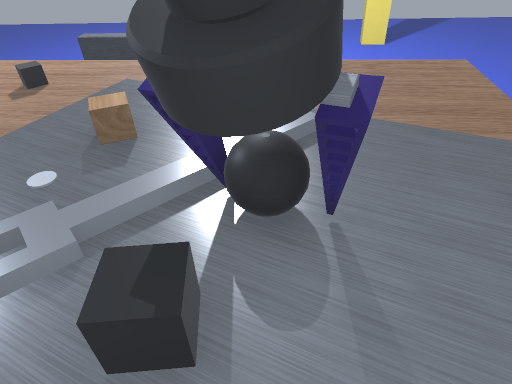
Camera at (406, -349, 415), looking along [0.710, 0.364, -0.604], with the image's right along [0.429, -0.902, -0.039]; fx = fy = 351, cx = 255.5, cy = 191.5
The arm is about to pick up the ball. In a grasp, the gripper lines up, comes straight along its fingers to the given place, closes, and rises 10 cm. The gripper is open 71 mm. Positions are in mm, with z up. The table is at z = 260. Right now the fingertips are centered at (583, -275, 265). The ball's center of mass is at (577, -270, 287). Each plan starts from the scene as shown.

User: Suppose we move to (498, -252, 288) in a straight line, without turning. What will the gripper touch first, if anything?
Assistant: Nothing

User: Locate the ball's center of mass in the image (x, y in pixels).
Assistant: (266, 173)

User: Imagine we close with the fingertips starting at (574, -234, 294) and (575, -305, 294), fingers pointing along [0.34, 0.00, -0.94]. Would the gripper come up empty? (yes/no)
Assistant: no

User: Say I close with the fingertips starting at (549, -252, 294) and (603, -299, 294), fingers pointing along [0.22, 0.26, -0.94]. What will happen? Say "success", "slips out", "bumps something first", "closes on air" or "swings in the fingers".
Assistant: success

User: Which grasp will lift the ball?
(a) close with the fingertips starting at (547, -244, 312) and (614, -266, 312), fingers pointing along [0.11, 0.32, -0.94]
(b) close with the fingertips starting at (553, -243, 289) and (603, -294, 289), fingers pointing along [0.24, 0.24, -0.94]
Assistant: (b)

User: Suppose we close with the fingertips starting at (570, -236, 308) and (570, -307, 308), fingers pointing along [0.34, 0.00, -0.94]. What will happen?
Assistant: It slips out of the fingers as they lift.
